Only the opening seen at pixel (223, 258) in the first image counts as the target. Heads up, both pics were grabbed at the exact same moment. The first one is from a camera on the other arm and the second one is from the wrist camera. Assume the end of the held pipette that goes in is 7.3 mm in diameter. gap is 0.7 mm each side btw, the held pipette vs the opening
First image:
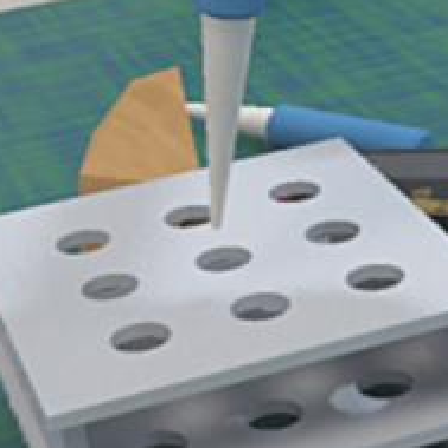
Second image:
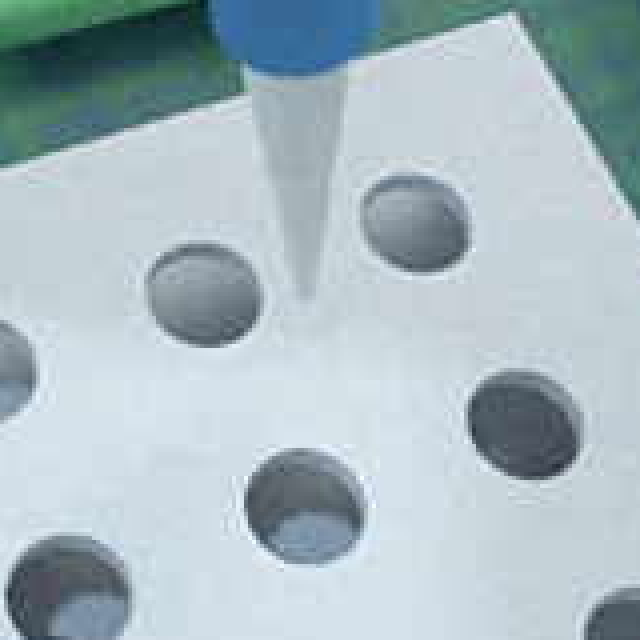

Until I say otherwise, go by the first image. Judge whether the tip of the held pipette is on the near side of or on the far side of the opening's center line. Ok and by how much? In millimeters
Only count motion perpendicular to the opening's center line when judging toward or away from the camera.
10.8 mm to the near side
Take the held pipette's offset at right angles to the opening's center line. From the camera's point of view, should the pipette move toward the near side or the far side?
Toward the far side.
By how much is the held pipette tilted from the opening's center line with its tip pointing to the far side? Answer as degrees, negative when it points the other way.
2
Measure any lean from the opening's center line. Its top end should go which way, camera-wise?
Away from the camera.
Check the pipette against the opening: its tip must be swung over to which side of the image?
Right
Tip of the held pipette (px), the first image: (216, 227)
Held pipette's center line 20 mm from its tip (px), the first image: (223, 95)
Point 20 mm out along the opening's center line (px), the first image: (207, 135)
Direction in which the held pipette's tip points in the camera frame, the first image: [-0.08, 0.91, 0.40]
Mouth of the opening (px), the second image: (306, 506)
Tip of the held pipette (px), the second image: (305, 292)
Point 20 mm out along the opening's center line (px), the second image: (355, 369)
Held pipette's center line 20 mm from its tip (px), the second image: (299, 132)
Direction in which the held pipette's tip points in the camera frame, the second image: [0.04, 0.63, 0.78]
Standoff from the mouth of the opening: 10.3 mm
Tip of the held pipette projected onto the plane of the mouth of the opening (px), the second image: (283, 363)
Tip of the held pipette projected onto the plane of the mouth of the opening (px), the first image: (224, 291)
